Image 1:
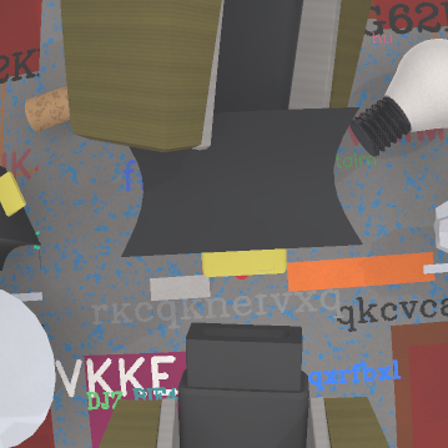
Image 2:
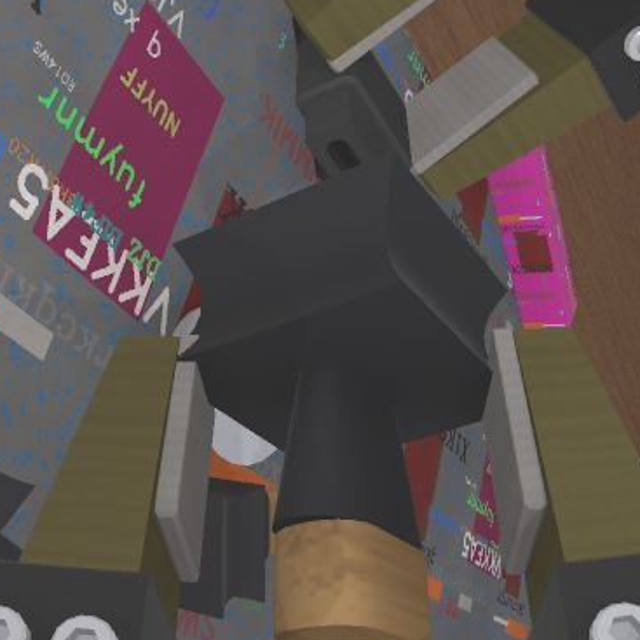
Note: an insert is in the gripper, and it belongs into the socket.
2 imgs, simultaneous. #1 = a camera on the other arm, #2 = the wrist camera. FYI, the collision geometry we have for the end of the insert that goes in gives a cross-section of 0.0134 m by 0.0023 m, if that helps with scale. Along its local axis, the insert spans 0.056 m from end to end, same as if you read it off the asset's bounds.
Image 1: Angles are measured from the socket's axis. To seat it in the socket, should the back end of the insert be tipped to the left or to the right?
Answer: right
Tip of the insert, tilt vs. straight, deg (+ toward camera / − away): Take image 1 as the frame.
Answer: 2.6°
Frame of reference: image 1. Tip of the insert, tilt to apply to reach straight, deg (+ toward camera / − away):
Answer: -2.6°
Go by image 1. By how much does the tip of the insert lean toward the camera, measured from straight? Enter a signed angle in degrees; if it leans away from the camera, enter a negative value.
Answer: 2.6°
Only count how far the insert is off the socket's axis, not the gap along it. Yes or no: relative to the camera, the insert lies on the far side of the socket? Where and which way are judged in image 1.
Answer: Yes
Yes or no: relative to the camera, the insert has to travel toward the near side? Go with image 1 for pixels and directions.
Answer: Yes
